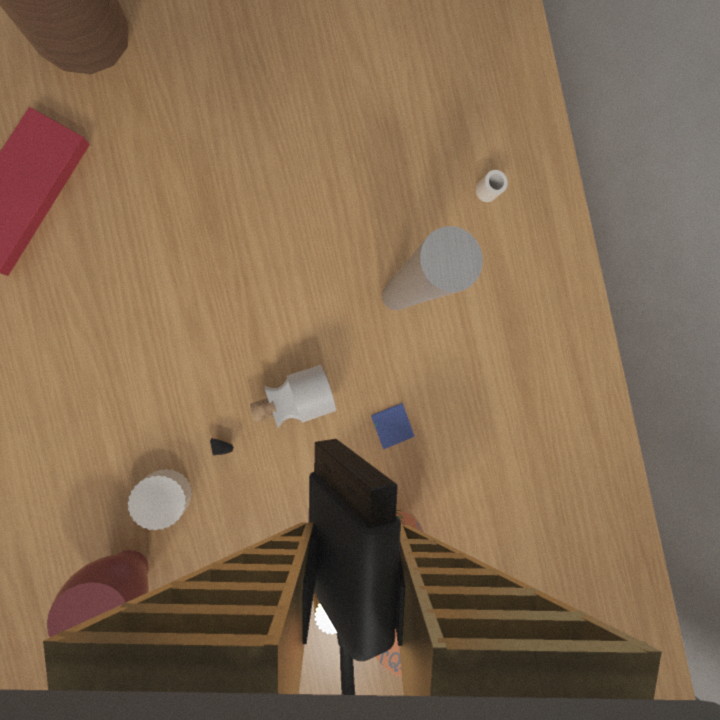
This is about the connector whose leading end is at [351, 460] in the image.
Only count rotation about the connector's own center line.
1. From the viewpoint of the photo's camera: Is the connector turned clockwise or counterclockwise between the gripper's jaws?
Counterclockwise
